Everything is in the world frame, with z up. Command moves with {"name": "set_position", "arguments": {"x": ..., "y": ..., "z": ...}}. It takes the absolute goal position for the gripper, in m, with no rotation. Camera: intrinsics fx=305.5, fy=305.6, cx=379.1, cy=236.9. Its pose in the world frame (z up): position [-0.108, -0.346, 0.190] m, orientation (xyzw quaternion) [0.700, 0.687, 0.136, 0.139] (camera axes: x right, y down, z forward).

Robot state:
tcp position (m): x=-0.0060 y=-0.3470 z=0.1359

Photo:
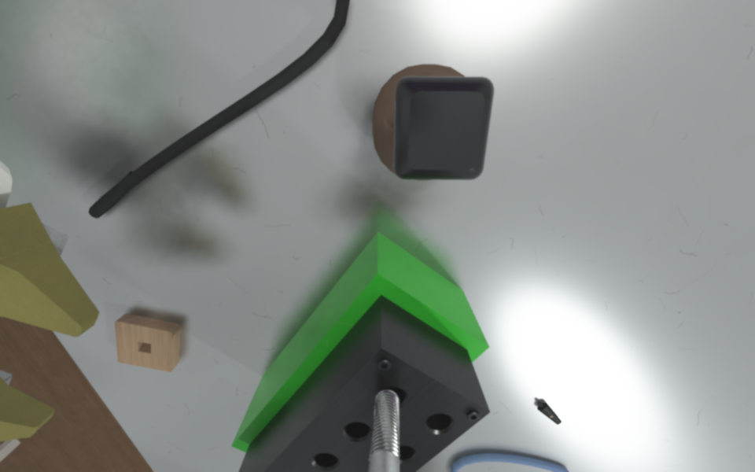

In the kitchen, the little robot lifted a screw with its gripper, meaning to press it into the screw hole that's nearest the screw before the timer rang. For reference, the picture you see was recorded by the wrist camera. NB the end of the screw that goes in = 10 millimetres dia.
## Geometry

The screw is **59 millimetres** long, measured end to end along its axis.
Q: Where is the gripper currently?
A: x=-0.0060 y=-0.3470 z=0.1359
